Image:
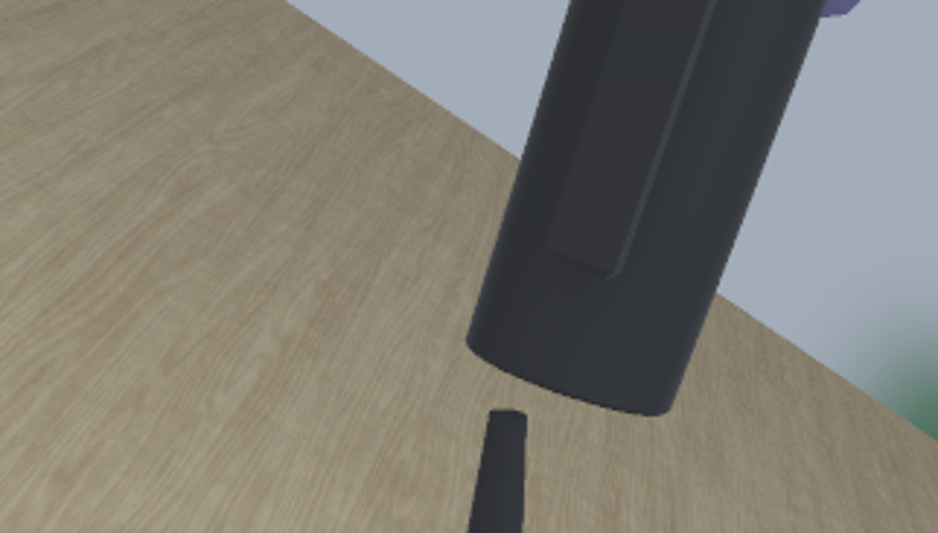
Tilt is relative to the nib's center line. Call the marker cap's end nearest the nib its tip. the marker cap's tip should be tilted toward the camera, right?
no
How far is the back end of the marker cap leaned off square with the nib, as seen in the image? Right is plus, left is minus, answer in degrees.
12°
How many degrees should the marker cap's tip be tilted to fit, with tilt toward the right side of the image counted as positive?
12°
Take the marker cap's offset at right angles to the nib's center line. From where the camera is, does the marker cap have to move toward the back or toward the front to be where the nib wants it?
back
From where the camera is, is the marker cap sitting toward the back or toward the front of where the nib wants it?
front
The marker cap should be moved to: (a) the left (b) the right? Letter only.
a
